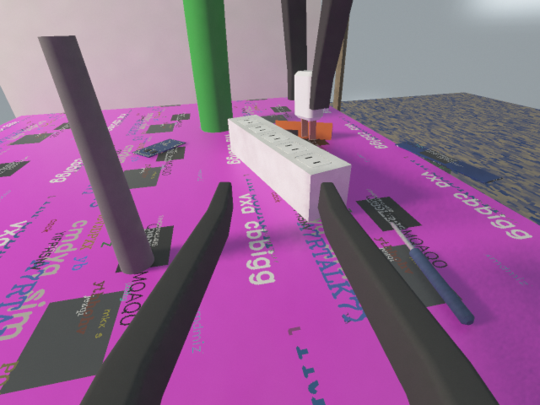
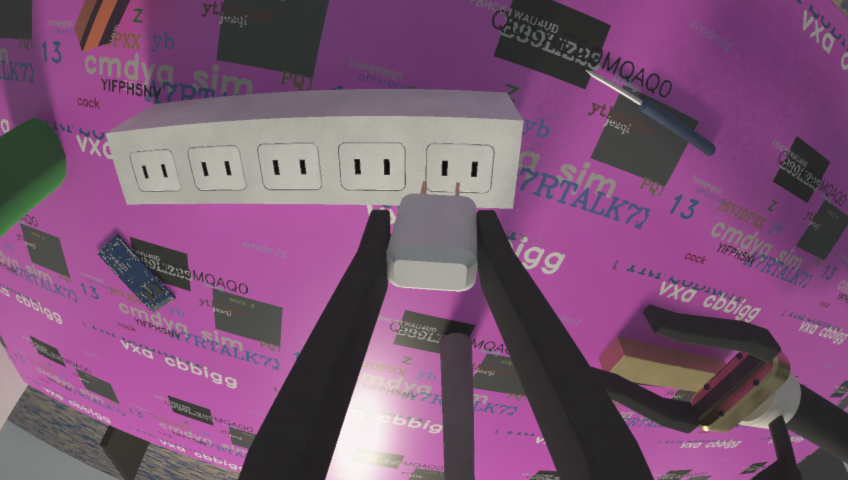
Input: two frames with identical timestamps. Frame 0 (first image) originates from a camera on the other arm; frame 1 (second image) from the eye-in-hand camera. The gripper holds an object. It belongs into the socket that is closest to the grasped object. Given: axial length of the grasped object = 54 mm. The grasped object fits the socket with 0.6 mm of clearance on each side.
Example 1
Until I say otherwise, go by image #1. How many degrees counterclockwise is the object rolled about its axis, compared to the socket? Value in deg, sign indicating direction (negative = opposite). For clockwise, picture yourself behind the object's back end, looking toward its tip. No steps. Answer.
0
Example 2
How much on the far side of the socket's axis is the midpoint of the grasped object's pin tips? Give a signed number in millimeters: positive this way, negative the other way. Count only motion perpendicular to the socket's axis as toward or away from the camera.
+6
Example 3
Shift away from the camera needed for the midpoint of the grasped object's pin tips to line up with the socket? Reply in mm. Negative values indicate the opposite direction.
-6
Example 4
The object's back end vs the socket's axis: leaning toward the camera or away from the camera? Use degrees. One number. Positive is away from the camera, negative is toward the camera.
+3
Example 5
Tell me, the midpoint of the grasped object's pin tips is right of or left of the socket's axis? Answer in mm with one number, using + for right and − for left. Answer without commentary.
-5
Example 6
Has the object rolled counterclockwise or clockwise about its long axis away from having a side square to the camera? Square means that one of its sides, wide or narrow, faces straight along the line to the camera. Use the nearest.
Counterclockwise
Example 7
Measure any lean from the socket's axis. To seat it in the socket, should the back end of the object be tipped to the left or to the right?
right
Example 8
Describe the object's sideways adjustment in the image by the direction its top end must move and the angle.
Right, 2°
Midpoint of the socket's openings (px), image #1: (312, 160)
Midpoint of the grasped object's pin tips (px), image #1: (308, 138)
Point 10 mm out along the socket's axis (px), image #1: (313, 149)
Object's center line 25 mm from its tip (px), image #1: (308, 108)
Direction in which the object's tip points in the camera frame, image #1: [0.05, 0.88, 0.46]
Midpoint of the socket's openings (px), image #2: (459, 168)
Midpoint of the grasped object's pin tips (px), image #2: (441, 188)
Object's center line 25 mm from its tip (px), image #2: (436, 222)
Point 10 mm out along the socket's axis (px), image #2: (460, 179)
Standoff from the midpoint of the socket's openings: 18 mm
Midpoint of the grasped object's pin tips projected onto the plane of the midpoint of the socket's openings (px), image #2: (440, 169)
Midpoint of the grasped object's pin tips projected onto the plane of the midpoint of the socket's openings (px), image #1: (307, 157)
